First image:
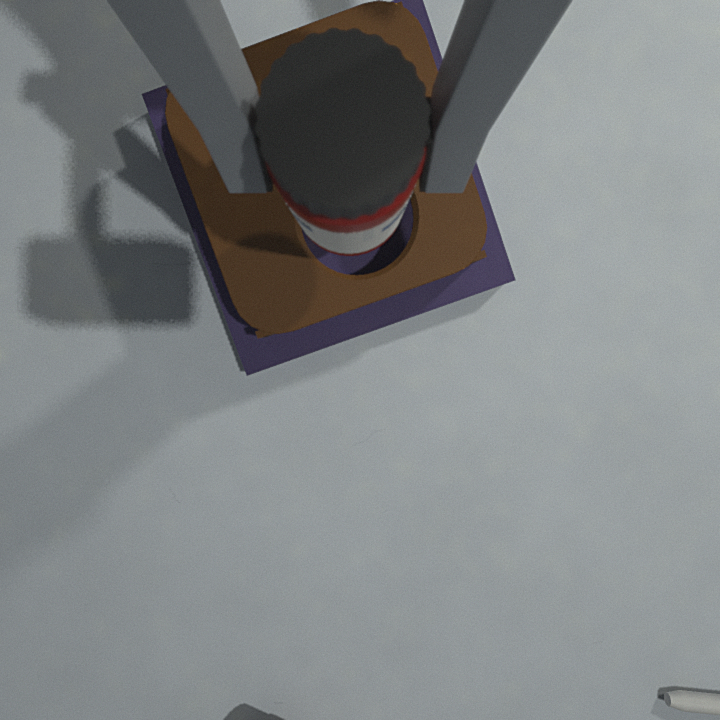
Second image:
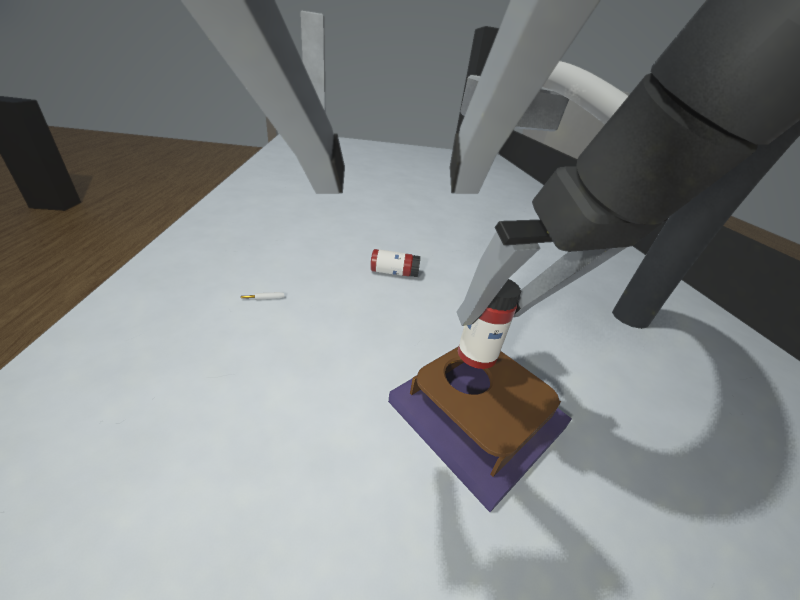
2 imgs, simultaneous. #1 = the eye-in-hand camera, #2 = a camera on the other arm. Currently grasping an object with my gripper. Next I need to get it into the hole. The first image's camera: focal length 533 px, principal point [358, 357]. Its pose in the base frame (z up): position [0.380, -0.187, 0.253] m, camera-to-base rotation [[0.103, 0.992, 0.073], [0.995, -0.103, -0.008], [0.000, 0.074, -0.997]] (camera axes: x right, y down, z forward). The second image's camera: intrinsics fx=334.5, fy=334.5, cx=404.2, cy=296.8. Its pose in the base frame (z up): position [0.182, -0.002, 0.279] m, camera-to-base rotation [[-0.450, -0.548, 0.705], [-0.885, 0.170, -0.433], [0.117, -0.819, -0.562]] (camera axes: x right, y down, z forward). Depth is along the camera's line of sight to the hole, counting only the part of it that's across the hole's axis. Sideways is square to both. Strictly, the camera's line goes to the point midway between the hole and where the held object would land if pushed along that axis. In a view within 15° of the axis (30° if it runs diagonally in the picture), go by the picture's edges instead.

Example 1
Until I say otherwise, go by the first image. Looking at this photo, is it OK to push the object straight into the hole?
Yes. It's lined up and straight, so guide it straight in.
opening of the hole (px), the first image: [356, 217]
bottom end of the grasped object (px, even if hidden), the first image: [349, 202]
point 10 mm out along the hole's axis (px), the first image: [356, 211]
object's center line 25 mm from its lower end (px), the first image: [347, 184]
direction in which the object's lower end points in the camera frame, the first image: [0.00, -0.08, 1.00]
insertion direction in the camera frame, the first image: [0.00, -0.07, 1.00]
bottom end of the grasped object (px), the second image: [476, 355]
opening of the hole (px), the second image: [468, 374]
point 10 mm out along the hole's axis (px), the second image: [470, 367]
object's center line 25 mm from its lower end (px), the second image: [483, 335]
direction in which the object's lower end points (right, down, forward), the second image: [-0.12, 0.82, 0.56]
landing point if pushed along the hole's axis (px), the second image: [470, 374]
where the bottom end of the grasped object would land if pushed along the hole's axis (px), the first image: [350, 216]
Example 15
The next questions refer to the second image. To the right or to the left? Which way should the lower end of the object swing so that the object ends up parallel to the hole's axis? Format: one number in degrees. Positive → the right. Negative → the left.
-0.2
